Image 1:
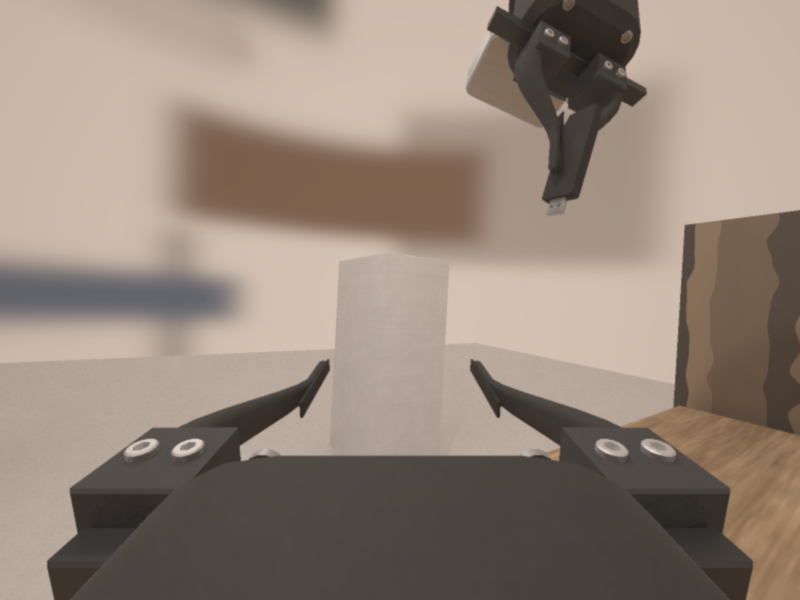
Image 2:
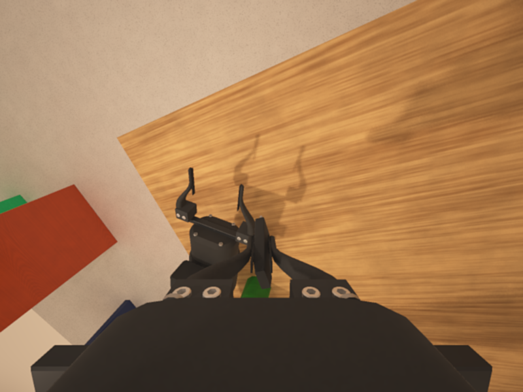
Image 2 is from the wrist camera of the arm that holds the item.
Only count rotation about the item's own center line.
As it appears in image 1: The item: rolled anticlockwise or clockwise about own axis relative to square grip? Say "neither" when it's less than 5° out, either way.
clockwise
